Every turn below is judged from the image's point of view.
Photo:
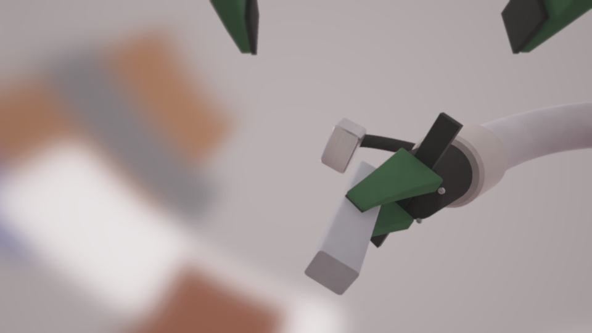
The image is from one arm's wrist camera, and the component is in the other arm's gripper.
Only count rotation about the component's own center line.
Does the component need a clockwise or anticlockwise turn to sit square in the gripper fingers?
Anticlockwise
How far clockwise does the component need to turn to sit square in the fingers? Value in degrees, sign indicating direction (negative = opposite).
-5
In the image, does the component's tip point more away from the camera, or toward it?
Toward
